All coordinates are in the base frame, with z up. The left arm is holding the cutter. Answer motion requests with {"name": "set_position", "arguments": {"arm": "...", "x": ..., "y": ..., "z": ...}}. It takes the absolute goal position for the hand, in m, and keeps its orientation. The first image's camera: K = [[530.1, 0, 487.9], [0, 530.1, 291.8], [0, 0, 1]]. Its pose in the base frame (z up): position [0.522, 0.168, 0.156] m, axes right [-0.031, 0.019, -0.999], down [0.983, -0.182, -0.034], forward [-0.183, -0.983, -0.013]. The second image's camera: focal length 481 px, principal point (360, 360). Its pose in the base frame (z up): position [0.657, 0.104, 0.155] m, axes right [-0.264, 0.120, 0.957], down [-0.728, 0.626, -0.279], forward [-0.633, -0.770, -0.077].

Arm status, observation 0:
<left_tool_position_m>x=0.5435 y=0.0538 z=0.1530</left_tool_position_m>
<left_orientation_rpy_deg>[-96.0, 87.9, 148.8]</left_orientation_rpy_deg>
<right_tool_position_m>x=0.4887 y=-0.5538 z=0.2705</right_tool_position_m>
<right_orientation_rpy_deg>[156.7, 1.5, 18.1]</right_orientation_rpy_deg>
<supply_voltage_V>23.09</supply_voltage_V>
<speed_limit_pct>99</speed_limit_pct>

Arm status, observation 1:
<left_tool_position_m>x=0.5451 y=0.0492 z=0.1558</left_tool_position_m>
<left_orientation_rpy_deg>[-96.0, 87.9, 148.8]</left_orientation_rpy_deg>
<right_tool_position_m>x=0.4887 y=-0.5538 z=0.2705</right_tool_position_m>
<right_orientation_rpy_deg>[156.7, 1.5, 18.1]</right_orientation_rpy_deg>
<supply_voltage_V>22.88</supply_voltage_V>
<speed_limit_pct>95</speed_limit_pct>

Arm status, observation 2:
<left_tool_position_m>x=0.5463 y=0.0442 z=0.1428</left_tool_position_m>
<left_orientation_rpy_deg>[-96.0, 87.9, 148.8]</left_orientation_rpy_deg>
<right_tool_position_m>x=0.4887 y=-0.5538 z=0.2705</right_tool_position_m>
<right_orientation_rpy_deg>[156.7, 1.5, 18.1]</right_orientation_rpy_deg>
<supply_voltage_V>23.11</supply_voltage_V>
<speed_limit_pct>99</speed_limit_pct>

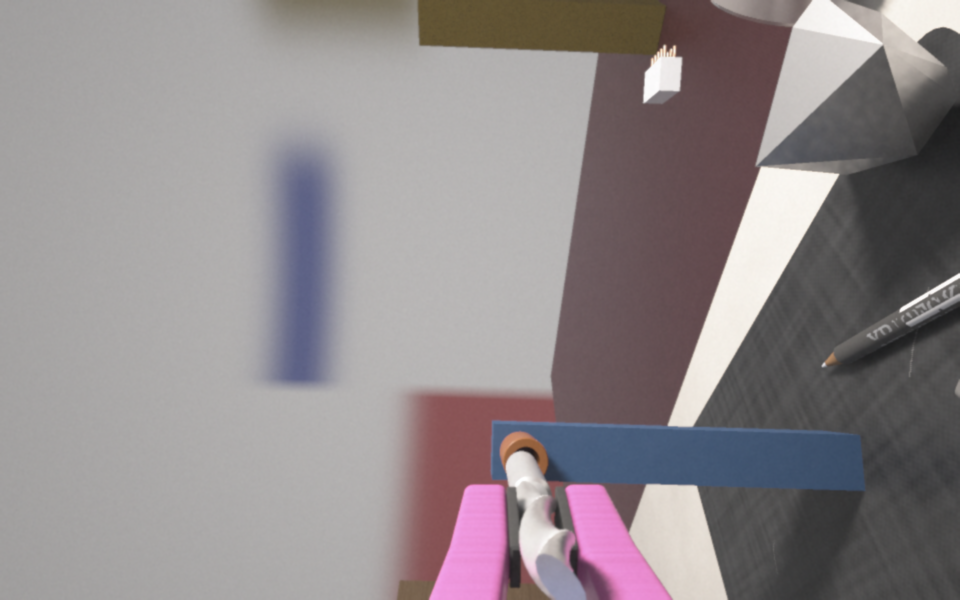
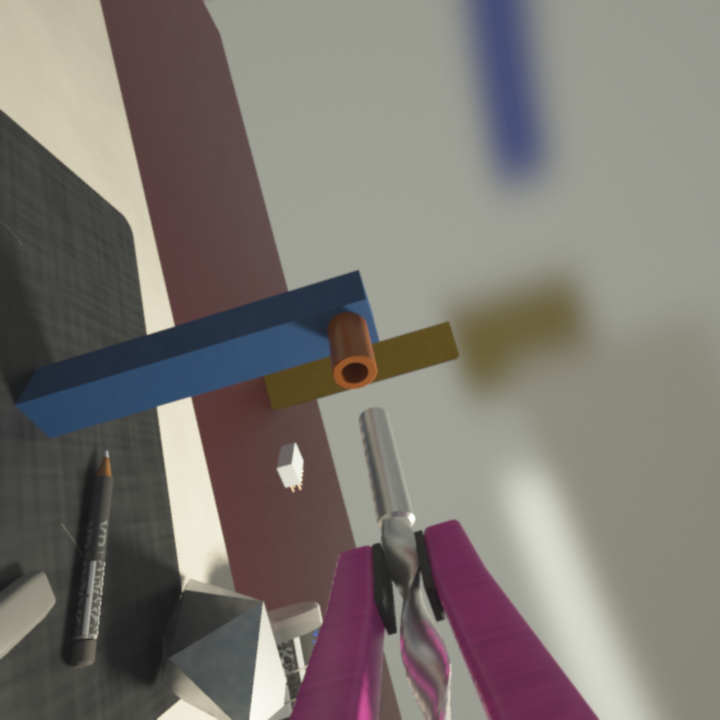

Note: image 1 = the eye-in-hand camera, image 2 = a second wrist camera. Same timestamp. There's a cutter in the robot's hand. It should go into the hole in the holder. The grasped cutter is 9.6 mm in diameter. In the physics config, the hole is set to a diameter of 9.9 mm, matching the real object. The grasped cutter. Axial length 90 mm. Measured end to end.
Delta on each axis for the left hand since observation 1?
x=0.0012 y=-0.0050 z=-0.0130
